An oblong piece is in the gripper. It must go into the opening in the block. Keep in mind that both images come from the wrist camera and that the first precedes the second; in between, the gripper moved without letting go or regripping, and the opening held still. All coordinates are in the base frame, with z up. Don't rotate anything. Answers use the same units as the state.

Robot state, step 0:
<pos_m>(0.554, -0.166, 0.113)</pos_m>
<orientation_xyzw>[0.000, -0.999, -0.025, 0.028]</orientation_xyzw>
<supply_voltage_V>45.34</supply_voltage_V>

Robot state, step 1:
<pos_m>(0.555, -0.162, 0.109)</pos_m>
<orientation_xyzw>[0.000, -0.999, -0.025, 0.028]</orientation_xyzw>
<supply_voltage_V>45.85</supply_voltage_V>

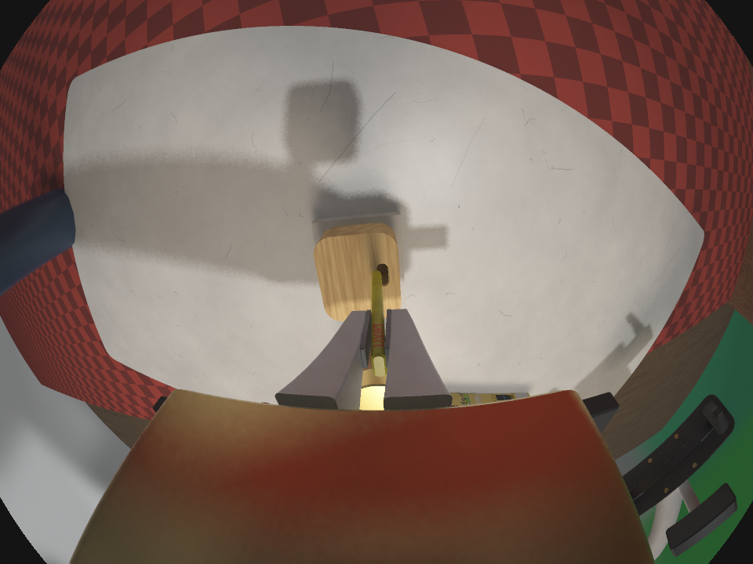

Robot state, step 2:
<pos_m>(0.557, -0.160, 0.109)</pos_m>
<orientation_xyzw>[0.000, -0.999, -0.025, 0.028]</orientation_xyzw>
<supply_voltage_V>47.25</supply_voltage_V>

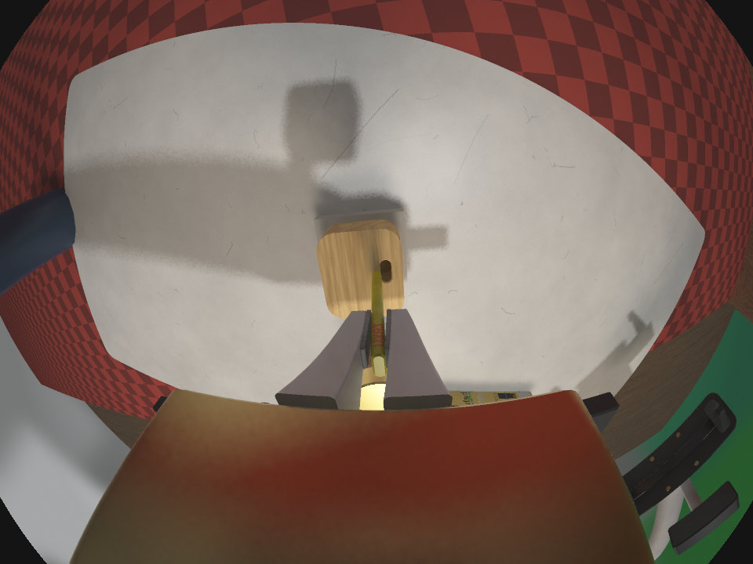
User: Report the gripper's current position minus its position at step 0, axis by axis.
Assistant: (0.003, 0.006, -0.004)
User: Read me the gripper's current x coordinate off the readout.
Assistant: 0.557
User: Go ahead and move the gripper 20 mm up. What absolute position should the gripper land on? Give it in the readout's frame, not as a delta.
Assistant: (0.557, -0.160, 0.129)
